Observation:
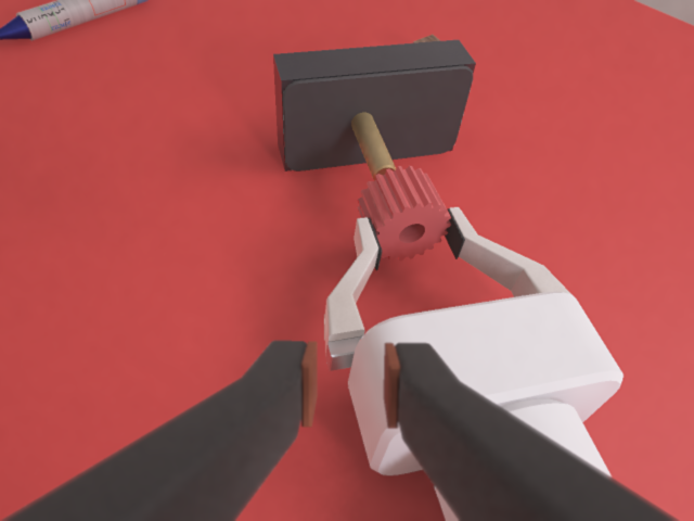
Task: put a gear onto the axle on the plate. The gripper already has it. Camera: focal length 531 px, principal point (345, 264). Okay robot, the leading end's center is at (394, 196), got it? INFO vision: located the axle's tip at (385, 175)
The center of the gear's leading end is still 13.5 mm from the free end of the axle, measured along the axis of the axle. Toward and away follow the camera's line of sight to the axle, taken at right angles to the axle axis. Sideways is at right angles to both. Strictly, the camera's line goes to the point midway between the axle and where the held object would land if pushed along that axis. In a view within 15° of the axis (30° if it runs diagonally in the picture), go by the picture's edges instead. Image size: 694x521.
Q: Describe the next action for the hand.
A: It's lined up and straight, so slide it straight on.
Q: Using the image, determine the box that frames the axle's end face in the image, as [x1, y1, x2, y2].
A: [375, 167, 395, 183]
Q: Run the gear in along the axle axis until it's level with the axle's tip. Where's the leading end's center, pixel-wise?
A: (385, 175)
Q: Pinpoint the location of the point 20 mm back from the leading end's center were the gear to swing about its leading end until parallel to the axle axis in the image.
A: (408, 229)
